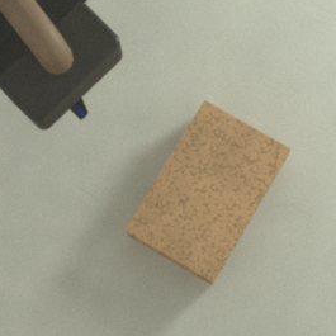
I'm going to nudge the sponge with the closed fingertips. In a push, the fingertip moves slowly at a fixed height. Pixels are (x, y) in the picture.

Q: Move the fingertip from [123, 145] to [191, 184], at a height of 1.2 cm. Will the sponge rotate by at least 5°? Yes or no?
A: No
